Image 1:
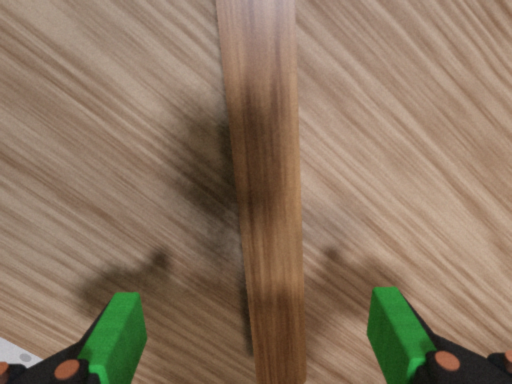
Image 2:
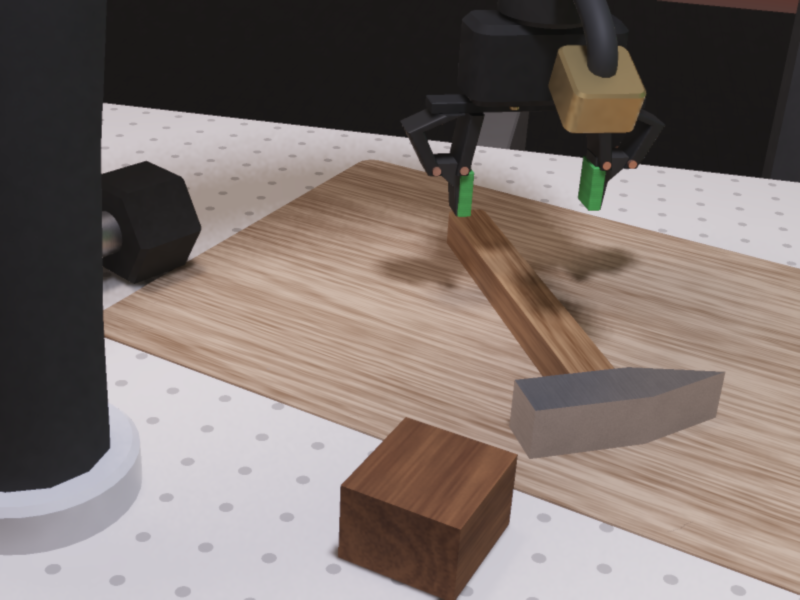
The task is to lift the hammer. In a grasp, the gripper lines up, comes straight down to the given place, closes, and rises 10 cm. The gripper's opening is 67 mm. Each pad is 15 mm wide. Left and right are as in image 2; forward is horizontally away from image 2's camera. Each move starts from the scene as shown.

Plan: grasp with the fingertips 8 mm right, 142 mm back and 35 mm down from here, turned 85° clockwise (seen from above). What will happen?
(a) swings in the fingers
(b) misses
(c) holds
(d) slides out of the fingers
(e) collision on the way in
c

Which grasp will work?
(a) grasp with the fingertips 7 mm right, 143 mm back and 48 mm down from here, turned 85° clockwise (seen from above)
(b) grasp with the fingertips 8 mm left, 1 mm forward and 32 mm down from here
(a)

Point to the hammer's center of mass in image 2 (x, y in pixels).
(593, 394)

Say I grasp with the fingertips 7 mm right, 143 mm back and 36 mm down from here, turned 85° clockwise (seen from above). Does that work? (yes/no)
yes

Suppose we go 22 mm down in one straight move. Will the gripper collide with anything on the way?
No.

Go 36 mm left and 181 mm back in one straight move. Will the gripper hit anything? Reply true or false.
false

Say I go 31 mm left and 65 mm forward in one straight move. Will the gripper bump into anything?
No
